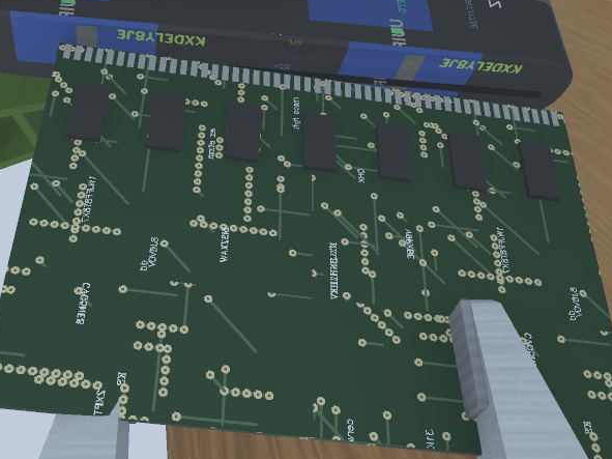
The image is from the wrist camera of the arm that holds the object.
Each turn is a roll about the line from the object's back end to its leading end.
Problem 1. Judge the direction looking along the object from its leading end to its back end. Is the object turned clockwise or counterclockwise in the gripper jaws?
Counterclockwise

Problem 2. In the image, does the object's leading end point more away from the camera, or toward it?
Away

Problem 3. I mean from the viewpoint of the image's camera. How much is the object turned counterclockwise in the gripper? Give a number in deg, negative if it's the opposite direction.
-9
